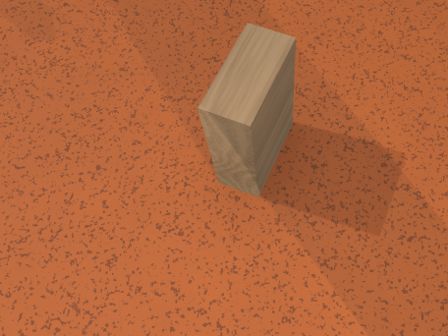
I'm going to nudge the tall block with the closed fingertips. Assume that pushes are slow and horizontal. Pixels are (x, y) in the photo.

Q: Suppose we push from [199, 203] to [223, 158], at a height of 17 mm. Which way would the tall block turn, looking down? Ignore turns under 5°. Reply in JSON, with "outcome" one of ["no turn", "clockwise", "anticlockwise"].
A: {"outcome": "clockwise"}
